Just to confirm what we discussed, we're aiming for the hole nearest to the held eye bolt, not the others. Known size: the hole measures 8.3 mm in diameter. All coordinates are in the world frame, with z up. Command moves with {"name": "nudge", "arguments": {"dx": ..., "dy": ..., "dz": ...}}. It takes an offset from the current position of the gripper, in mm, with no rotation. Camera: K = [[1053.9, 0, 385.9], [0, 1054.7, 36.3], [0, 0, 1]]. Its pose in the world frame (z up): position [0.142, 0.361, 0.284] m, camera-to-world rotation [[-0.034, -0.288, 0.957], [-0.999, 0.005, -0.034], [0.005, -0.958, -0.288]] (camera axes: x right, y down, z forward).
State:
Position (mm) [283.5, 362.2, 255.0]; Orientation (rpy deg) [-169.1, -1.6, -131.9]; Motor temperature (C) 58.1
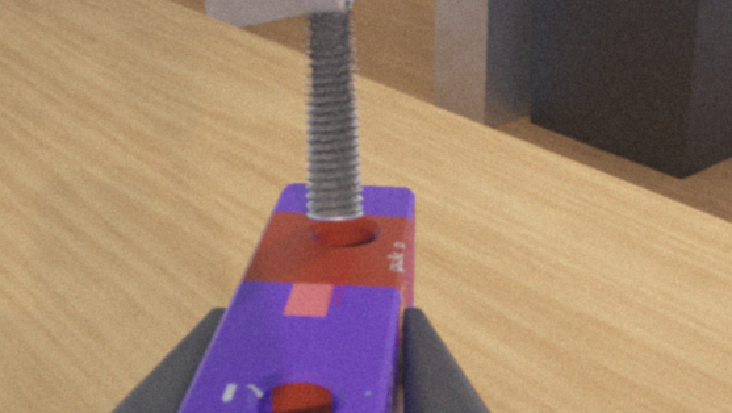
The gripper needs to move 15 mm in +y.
{"name": "nudge", "arguments": {"dx": 0.0, "dy": 15.0, "dz": 0.0}}
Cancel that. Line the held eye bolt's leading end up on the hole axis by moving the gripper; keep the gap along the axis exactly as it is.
{"name": "nudge", "arguments": {"dx": -1.1, "dy": -1.4, "dz": 0.0}}
